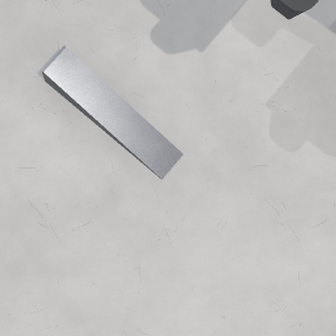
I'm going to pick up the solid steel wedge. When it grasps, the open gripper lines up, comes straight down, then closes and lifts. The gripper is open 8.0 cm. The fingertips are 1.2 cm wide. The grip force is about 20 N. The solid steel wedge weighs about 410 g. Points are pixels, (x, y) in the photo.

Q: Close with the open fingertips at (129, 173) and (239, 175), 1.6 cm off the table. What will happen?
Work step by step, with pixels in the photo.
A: Way in: clear.
Between the pads: nothing. They close 1.0 cm short of it.
Answer: The fingers miss it, and close on air.
